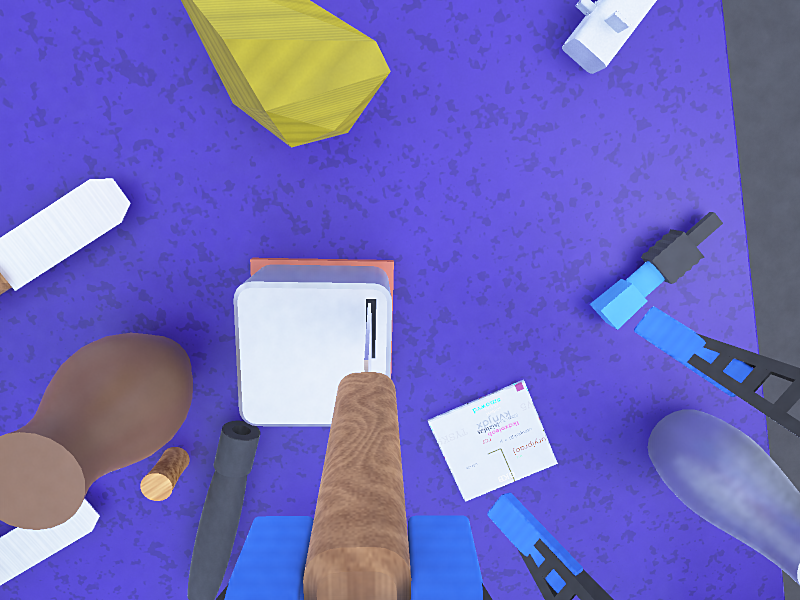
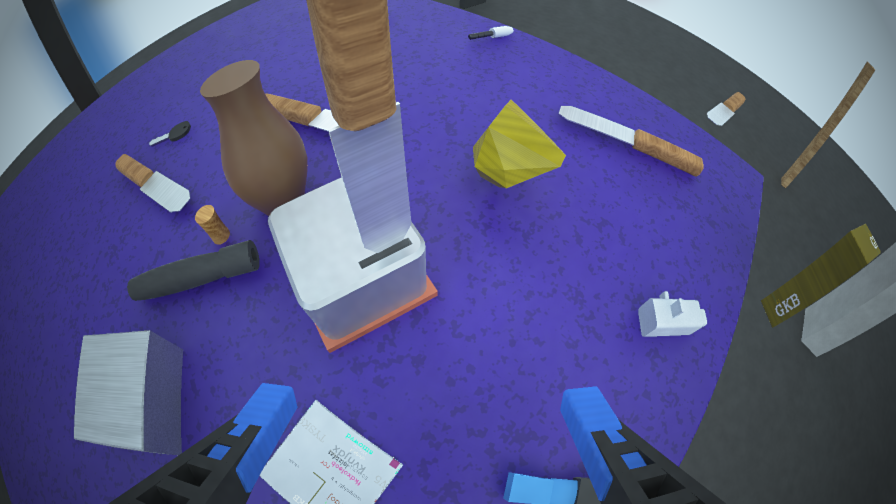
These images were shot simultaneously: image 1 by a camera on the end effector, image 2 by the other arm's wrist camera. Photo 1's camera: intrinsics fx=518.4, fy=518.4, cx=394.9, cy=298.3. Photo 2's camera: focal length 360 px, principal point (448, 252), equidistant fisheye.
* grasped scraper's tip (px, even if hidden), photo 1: (370, 324)
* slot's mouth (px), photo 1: (370, 329)
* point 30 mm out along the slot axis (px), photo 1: (370, 356)
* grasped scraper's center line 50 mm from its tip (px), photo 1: (367, 376)
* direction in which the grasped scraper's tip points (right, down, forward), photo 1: [-0.03, -0.24, 0.97]
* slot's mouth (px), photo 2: (385, 252)
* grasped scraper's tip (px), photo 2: (390, 245)
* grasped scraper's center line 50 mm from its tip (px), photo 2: (371, 154)
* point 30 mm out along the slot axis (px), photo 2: (375, 207)
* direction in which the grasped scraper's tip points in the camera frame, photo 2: [-0.02, 0.52, 0.85]
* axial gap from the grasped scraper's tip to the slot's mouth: 3 mm
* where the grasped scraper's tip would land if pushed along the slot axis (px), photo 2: (390, 249)
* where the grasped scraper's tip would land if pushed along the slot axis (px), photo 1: (370, 322)
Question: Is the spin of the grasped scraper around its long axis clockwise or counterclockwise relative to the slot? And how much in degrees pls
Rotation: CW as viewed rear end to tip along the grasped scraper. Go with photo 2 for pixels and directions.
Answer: counterclockwise, 1°
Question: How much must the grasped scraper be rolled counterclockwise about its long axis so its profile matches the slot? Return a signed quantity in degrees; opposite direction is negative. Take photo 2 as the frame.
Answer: -1
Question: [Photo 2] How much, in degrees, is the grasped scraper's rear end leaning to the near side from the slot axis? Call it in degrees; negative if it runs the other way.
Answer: 0
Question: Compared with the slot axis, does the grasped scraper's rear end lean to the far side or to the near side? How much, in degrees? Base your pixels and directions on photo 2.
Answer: 0°
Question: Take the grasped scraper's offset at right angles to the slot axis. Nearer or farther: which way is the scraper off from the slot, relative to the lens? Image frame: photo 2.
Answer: Farther
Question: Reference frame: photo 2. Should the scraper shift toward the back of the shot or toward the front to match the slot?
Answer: Toward the front
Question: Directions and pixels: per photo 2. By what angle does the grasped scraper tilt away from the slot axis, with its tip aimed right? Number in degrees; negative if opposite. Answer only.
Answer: +1
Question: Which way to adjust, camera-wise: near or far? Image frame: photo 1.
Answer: Far.
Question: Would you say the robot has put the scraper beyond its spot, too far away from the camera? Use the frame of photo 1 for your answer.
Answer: No
